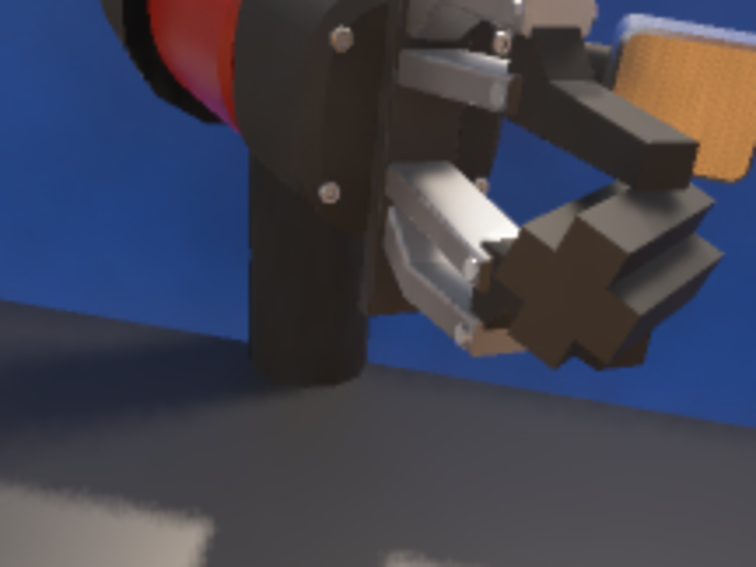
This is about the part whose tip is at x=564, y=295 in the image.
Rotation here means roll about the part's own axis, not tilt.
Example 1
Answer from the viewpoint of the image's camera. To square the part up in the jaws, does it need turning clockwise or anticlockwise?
Anticlockwise
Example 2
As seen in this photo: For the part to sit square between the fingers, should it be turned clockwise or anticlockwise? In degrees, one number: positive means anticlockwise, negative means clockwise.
20
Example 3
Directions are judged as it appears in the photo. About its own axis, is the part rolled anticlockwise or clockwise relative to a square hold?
Clockwise
